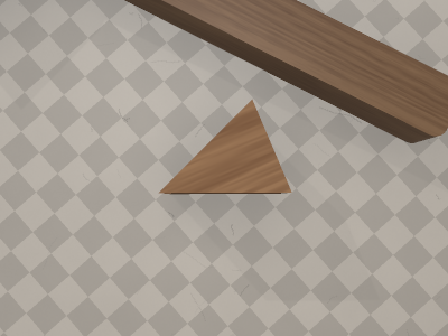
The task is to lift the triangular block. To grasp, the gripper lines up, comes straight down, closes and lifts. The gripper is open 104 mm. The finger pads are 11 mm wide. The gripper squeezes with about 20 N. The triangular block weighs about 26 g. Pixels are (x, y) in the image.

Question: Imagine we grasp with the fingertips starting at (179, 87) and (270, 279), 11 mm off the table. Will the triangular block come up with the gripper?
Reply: Yes
